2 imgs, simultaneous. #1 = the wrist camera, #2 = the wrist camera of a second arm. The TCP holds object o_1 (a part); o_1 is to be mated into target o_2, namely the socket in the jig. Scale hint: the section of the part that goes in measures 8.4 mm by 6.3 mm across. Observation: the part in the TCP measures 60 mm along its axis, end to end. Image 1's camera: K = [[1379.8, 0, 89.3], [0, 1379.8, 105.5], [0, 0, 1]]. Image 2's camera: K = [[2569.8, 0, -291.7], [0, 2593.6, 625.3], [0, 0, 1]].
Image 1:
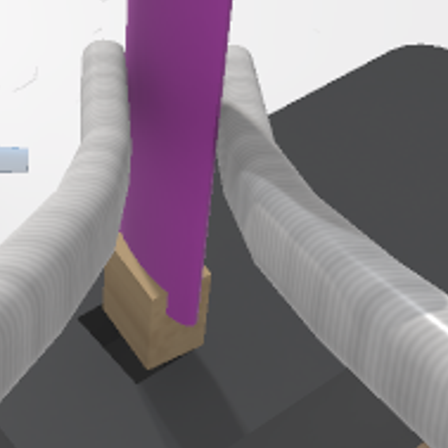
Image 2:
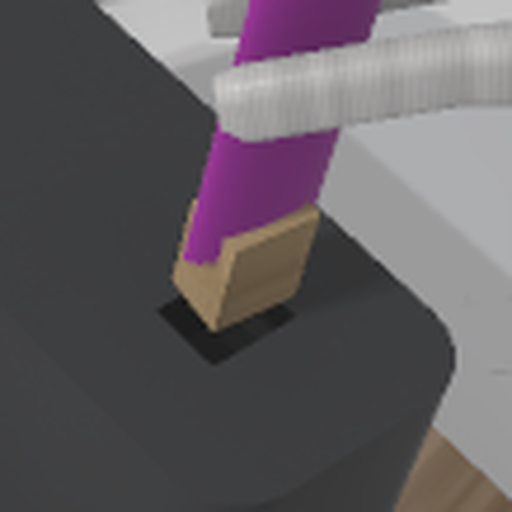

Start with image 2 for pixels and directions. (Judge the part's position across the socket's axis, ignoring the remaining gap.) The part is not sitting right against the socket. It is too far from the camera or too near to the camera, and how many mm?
Too far from the camera, by 1.5 mm.

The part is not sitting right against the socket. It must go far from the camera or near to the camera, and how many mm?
Near to the camera, by 1.5 mm.

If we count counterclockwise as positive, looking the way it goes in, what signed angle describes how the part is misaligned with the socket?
-8°

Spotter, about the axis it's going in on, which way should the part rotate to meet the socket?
Counterclockwise

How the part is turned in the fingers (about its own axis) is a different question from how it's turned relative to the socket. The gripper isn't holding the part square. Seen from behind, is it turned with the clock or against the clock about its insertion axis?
It's turned against the clock.

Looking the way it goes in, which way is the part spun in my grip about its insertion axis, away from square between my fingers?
Counterclockwise

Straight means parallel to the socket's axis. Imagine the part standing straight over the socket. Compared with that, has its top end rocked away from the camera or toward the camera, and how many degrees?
Toward the camera, 2 degrees.
